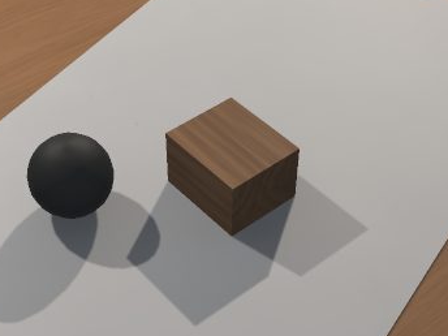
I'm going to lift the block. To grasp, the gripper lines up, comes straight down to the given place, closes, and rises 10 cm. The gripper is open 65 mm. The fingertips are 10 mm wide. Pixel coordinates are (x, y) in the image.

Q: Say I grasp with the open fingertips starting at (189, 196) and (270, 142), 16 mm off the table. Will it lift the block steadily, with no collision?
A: Yes.
